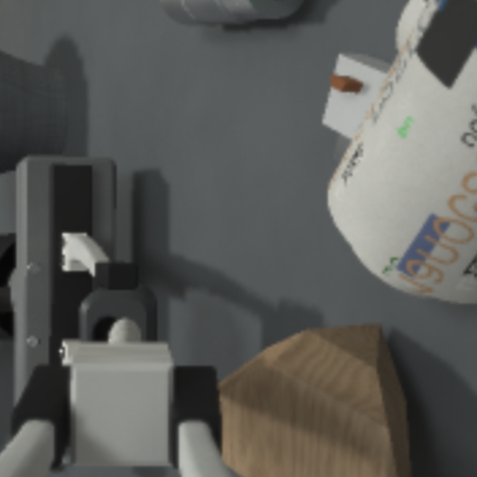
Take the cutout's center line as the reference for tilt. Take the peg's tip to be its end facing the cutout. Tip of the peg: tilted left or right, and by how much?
Left by 3°
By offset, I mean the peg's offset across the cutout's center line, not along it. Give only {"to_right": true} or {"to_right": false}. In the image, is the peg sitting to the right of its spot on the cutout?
{"to_right": true}
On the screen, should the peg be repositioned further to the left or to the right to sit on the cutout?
It should be repositioned further to the left.
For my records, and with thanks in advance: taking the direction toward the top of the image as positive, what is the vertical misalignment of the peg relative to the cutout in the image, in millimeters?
+3 mm
